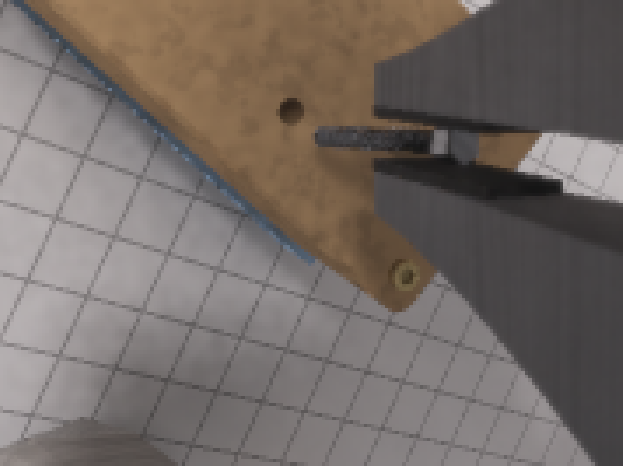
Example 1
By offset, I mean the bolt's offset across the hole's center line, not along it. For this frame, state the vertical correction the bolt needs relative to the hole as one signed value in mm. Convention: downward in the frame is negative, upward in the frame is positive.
+2.0 mm

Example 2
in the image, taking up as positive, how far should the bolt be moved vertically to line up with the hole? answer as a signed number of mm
+2.0 mm

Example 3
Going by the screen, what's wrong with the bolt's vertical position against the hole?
It's low

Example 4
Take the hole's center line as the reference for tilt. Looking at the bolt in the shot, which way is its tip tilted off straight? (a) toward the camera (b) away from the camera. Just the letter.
a

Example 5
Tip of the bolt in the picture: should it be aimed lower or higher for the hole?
higher

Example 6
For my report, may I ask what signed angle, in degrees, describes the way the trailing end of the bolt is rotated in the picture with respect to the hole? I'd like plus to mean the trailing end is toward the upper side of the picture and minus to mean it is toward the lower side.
+9°

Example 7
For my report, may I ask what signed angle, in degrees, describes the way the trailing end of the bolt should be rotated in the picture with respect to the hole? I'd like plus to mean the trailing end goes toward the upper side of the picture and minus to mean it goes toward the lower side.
-9°

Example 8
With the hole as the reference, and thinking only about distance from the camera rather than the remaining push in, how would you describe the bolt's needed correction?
Closer to the camera
